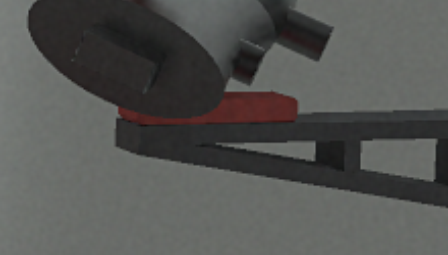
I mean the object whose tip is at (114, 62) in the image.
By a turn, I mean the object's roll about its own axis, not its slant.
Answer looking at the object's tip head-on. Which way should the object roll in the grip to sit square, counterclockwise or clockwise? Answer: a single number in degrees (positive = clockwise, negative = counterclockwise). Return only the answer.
-21
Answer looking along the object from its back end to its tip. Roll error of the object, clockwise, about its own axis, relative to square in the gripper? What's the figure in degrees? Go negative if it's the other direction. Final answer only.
-21
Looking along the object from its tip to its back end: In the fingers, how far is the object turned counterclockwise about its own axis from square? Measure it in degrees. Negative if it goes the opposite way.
-21
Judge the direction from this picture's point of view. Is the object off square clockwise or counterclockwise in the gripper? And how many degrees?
21 degrees clockwise
